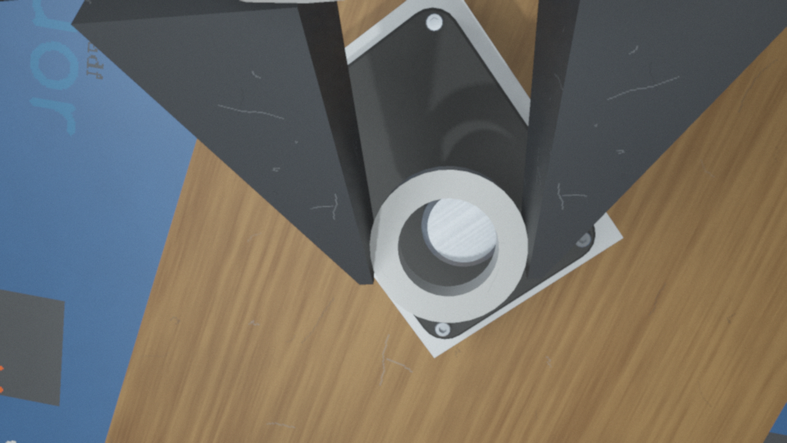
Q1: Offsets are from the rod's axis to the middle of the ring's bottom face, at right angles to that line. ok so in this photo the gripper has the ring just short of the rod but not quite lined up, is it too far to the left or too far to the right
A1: too far to the left
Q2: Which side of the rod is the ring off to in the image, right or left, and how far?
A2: Left, 4.2 mm
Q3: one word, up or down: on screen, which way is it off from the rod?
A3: down
